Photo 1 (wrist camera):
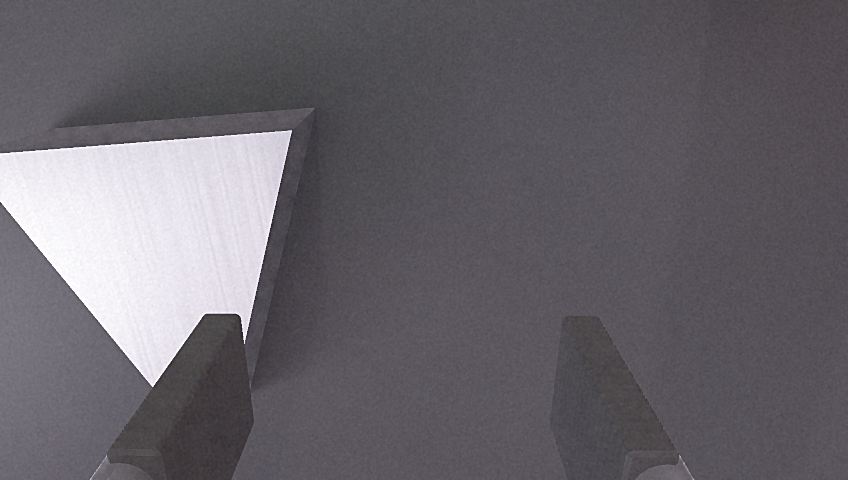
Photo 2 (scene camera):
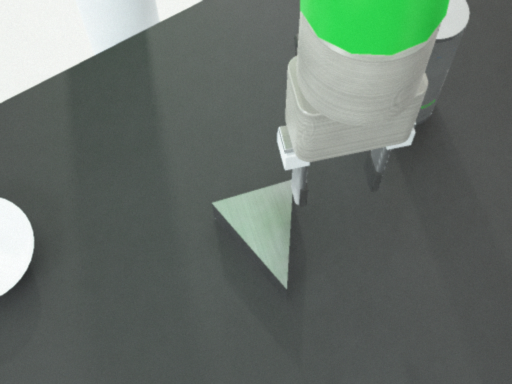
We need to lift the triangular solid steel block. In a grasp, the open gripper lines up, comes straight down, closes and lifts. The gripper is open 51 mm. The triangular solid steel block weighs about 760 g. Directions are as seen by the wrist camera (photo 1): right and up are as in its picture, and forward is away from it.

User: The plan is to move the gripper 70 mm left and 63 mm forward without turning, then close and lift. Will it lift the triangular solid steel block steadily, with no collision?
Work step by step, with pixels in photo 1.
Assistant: Open fingertips: (66, 318) and (250, 319)
Their height above the table: 13 mm
Way in: a finger hits the triangular solid steel block at (228, 319).
Answer: No

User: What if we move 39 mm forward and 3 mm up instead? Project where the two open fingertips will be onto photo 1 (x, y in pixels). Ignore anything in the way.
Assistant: (300, 319) and (516, 321)

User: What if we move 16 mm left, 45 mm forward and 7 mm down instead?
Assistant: (240, 354) and (447, 355)

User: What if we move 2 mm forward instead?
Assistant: (251, 368) and (552, 370)
